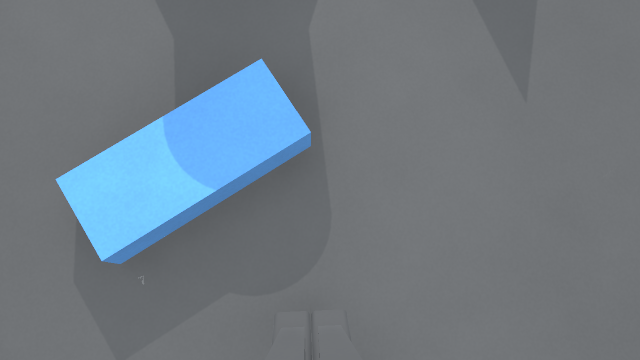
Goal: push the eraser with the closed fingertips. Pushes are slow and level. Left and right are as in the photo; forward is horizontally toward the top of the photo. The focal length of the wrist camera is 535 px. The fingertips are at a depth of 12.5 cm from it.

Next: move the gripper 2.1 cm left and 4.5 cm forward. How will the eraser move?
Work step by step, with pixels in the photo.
The push goes from (310, 324) to (228, 139).
In the photo, it goes mostly up.
The center of mass is at (190, 161).
The push's line passes right of the center of mass.
Pushing up, right of the center of mass, turns it counterclockwise.
Answer: It slides, and turns counterclockwise by about 30° (seen from above).
